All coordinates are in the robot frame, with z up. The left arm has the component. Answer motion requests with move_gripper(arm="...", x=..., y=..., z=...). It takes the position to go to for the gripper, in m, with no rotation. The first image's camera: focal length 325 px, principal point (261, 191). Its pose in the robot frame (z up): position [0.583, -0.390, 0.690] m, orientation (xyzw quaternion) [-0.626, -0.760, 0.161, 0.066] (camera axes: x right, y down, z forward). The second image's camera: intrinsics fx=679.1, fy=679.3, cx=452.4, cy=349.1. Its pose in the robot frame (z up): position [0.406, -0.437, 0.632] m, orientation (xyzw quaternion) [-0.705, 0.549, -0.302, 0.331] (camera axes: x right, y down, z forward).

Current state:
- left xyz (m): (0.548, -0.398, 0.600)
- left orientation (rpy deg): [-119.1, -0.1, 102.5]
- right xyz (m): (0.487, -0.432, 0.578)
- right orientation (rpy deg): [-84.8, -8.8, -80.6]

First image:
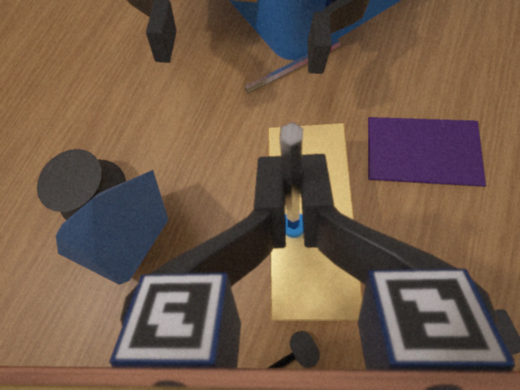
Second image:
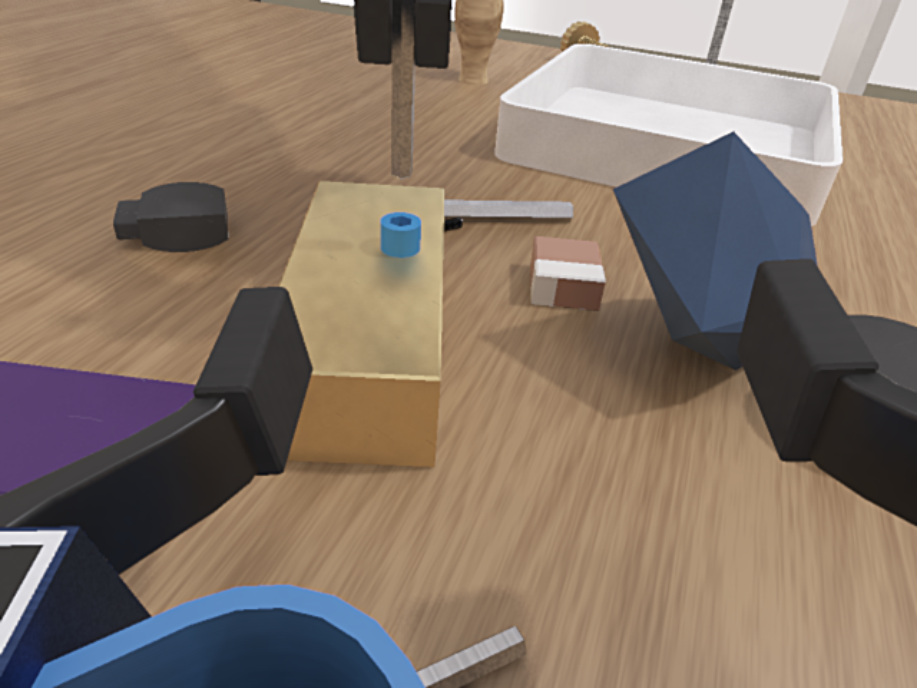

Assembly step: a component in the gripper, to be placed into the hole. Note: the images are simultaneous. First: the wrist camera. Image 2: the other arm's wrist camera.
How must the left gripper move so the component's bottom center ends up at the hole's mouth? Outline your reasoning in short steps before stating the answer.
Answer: Now at (0.548, -0.398, 0.600)
Move by (0.000, 0.000, -0.012)
x: 0.548 + 0.000 = 0.548
y: -0.398 + 0.000 = -0.398
z: 0.600 - 0.012 = 0.588
Answer: move_gripper(arm="left", x=0.548, y=-0.398, z=0.588)
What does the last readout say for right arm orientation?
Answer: [-84.8, -8.8, -80.6]
